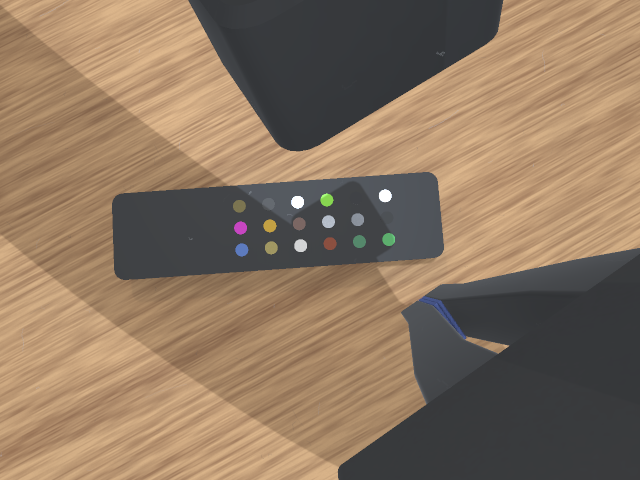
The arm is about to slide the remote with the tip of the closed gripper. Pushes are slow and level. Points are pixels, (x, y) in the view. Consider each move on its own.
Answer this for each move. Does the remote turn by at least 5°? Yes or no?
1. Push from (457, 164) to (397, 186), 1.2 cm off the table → No
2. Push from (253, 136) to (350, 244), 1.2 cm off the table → Yes
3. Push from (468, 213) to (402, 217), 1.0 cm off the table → No
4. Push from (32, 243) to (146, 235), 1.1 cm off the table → No
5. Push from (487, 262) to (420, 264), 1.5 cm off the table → No
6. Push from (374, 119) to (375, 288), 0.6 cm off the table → Yes
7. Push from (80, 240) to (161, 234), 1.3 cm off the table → No
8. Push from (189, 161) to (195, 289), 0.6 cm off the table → Yes
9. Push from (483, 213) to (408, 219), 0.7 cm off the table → No
